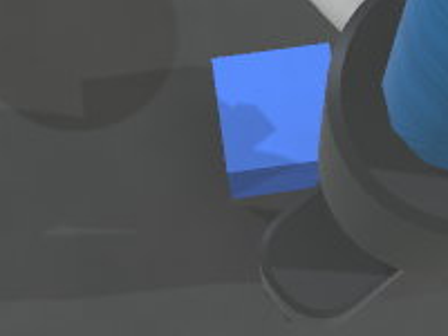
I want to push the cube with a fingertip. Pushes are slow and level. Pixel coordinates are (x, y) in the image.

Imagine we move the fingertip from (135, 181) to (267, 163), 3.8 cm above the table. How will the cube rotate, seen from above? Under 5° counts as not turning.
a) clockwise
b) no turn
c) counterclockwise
c

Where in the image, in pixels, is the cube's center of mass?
(278, 124)

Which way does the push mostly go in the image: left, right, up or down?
right
